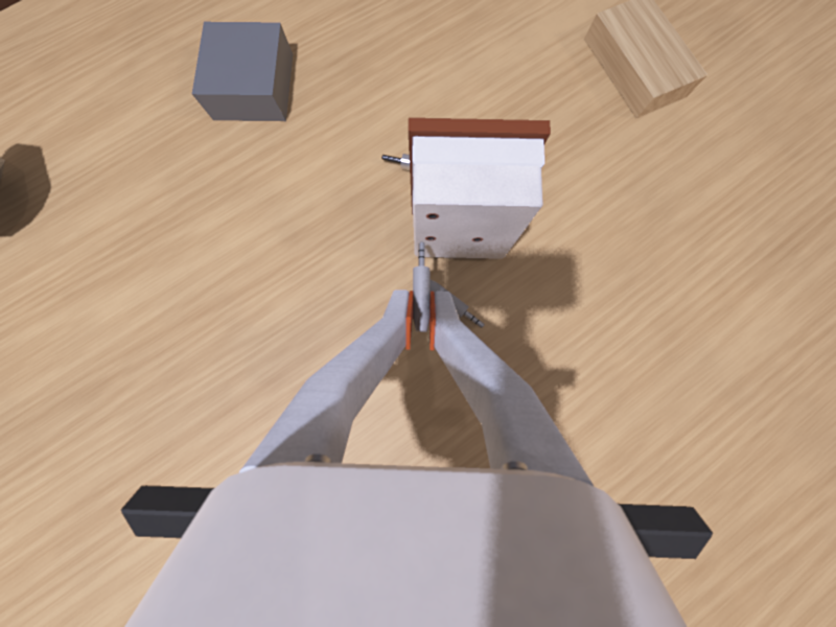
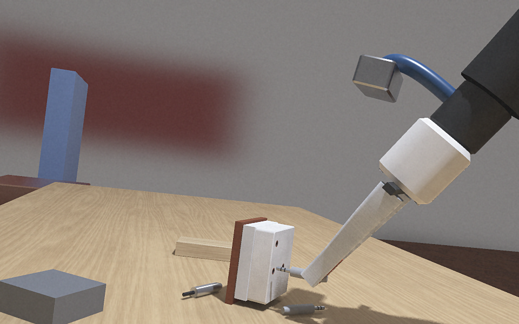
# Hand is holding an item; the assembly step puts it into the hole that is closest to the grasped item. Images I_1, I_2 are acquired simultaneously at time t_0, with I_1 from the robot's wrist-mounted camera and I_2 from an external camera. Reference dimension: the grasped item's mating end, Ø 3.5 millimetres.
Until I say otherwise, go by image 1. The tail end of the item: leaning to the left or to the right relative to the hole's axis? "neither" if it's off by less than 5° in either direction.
neither
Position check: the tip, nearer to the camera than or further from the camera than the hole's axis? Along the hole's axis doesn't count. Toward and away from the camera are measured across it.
nearer
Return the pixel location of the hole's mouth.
(430, 238)
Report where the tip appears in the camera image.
(421, 242)
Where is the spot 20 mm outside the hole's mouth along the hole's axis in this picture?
(429, 274)
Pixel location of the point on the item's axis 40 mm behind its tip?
(421, 319)
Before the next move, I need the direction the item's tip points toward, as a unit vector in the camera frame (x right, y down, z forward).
[0.01, -0.98, 0.18]
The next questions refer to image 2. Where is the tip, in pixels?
(276, 268)
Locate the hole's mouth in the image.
(273, 271)
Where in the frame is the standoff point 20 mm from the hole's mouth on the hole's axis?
(294, 275)
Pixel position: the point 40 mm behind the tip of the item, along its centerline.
(320, 277)
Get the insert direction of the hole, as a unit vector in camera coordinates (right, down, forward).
[-0.91, -0.12, 0.40]
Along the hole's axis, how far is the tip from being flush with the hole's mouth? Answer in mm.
4.4 mm
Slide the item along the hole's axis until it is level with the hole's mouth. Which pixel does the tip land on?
(271, 267)
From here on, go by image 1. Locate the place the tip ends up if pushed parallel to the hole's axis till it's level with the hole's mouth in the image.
(421, 234)
